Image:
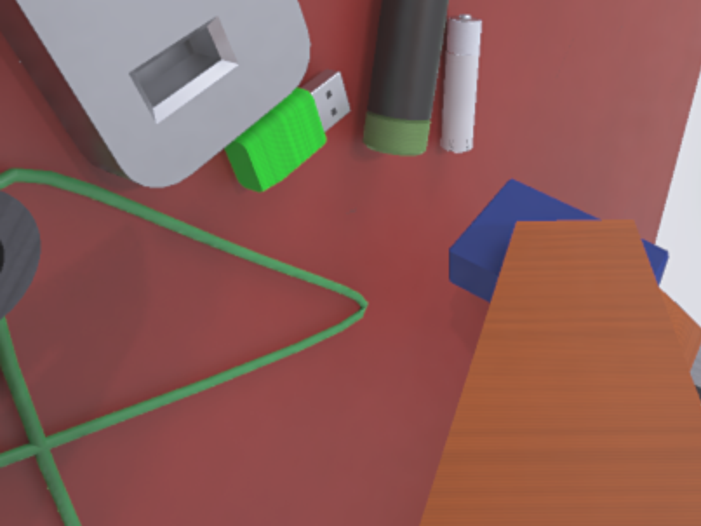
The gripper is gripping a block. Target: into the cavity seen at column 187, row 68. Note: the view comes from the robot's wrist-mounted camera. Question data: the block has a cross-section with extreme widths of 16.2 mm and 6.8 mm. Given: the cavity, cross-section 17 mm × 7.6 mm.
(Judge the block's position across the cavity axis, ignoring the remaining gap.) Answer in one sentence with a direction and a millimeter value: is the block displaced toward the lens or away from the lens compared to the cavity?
It is displaced 5.7 mm toward the lens.
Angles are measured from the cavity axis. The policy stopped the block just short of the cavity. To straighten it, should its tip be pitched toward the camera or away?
Its tip should be pitched away from the camera.
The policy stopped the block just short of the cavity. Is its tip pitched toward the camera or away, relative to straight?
Its tip is pitched toward the camera.
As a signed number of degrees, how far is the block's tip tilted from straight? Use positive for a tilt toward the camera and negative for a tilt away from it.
+5.6°
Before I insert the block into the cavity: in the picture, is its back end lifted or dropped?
Dropped
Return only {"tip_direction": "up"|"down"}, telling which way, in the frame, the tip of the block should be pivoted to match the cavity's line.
{"tip_direction": "down"}
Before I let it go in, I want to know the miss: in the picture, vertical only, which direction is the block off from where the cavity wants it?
Down
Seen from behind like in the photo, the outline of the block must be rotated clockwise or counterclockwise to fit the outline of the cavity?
counterclockwise
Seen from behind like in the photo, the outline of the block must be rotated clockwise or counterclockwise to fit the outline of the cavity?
counterclockwise
